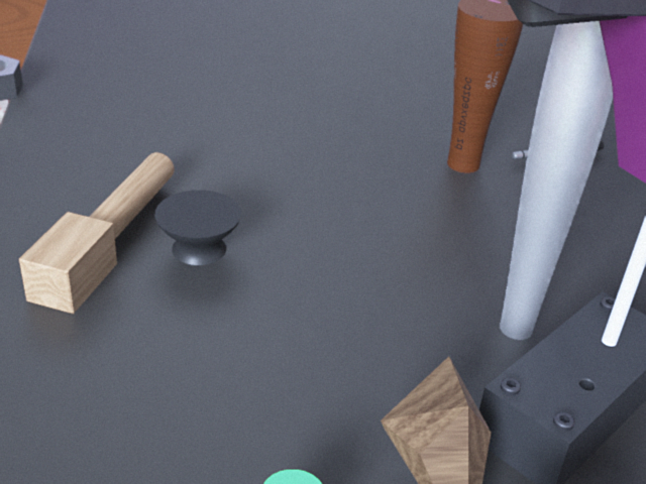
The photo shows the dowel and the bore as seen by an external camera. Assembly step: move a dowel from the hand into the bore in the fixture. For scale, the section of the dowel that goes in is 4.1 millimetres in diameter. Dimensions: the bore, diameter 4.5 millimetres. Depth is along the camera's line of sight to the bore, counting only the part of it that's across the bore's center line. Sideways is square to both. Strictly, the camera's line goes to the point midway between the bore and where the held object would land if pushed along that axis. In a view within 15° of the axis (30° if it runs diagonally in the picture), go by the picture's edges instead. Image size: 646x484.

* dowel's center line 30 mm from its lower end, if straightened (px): [637, 259]
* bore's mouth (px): [587, 384]
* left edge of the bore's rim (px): [579, 381]
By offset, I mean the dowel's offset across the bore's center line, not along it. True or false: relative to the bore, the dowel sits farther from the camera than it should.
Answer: False
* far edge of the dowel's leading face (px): [610, 338]
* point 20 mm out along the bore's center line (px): [603, 335]
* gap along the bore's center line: 19.9 mm
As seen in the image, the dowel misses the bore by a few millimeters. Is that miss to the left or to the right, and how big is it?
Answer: To the right, 1.9 mm
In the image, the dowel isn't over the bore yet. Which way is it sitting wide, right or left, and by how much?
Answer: Right, 1.9 mm
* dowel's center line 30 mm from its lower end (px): [641, 252]
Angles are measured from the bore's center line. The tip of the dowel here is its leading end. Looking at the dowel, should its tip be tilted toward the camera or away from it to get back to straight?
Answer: away
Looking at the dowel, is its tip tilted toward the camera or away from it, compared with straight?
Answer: toward
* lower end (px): [609, 341]
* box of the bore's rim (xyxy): [579, 379, 594, 389]
